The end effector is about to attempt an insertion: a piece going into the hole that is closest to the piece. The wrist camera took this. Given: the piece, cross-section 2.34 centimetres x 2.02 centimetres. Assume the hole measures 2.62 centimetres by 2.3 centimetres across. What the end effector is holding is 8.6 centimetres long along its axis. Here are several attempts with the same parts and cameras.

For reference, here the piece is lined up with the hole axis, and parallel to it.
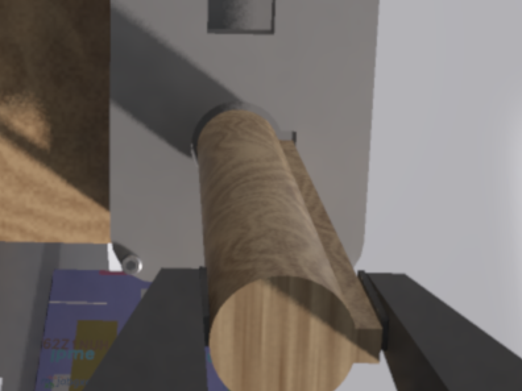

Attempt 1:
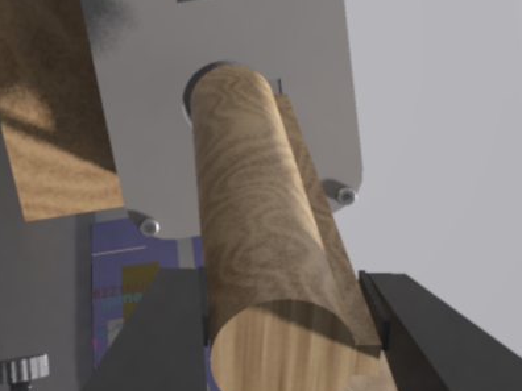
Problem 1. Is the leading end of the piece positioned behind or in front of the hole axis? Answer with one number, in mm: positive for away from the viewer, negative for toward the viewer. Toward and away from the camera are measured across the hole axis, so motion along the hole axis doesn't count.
-4.3
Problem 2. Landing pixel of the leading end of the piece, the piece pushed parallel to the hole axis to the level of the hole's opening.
[227, 85]
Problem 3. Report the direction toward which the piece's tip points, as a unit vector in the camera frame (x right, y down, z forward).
[0.00, -0.34, 0.94]

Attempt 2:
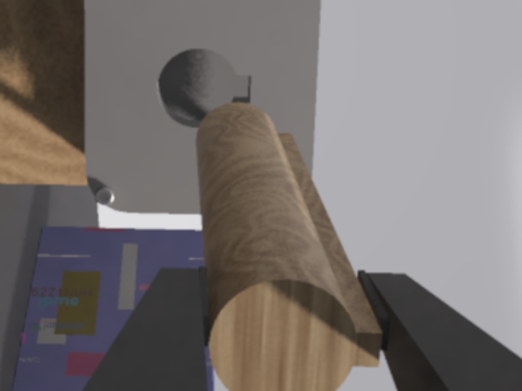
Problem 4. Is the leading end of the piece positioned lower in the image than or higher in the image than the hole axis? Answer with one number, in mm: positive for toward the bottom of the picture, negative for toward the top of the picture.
6.8
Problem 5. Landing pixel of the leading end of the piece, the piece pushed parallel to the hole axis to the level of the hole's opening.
[229, 112]
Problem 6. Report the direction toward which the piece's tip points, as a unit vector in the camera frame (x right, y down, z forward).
[0.02, -0.20, 0.98]

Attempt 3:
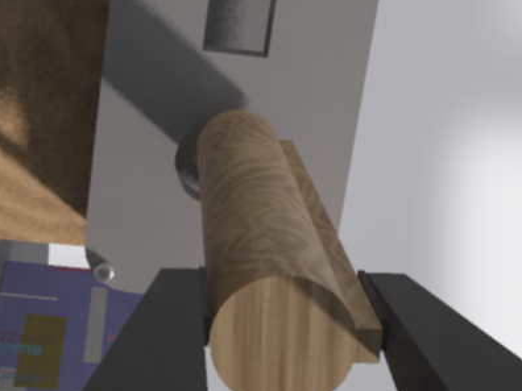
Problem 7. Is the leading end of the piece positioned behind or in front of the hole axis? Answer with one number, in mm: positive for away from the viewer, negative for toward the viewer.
-3.4
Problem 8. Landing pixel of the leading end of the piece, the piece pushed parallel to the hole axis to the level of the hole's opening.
[236, 144]
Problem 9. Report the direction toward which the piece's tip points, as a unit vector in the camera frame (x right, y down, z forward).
[0.02, -0.18, 0.98]
